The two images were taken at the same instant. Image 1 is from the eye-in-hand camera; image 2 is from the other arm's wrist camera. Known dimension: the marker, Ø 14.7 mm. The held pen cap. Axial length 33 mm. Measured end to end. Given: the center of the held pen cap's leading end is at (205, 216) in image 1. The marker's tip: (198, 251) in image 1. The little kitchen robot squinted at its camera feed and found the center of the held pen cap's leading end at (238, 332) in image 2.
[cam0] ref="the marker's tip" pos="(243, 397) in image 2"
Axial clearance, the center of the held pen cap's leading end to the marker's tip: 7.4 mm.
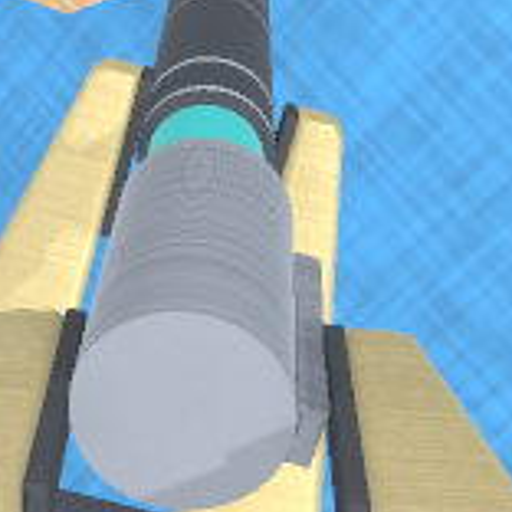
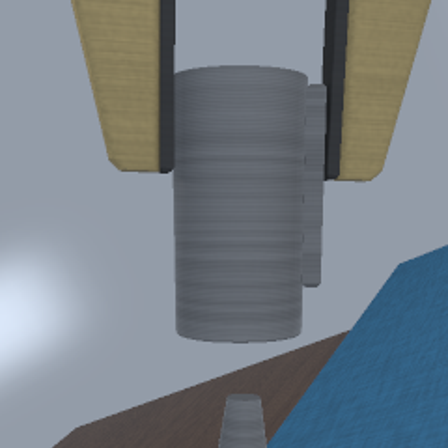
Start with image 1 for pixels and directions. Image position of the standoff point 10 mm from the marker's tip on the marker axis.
(194, 298)

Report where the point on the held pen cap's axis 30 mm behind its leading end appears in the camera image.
(184, 391)

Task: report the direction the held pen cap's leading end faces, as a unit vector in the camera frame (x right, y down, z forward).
[0.08, -0.28, 0.96]

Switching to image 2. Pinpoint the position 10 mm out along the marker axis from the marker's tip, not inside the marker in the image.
(245, 321)

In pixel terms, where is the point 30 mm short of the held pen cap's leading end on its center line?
(239, 102)

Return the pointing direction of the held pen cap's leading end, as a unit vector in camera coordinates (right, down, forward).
[0.00, 0.97, 0.25]

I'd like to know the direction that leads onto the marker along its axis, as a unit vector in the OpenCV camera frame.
[-0.02, 0.97, 0.24]

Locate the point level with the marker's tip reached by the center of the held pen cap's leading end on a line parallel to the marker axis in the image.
(237, 384)

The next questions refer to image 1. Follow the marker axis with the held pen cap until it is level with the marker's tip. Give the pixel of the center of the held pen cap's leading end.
(207, 185)

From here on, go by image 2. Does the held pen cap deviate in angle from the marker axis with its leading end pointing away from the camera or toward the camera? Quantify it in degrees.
away, 1°

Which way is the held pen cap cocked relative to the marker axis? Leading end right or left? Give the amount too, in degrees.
right, 1°

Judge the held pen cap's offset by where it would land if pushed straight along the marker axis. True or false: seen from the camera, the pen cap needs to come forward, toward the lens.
True
